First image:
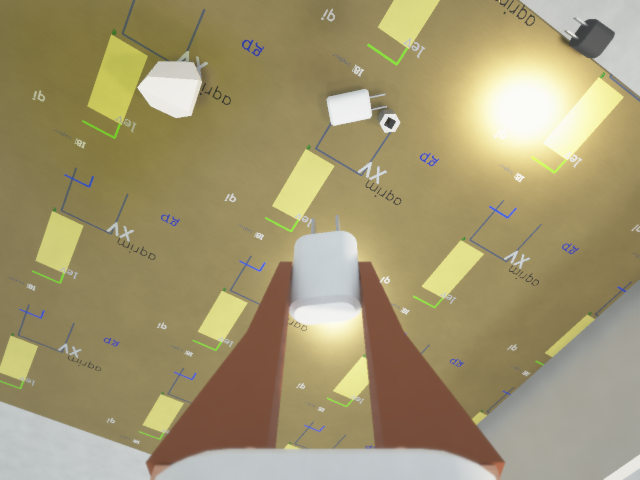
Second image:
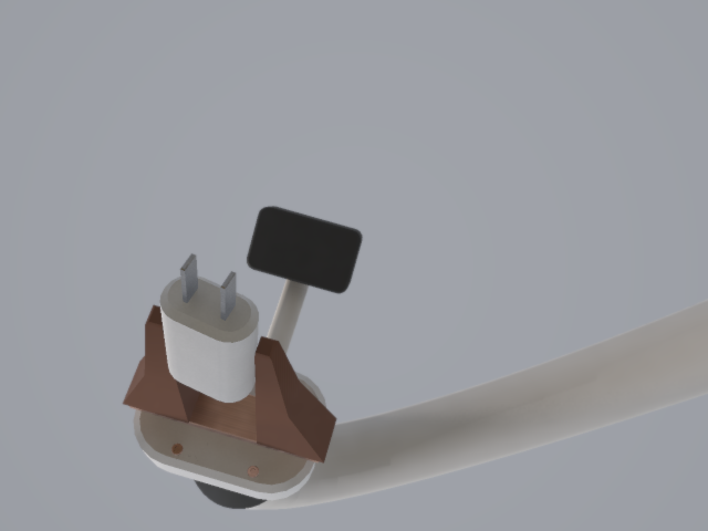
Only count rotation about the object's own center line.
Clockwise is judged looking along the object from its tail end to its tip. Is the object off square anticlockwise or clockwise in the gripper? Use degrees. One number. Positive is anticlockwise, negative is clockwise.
10
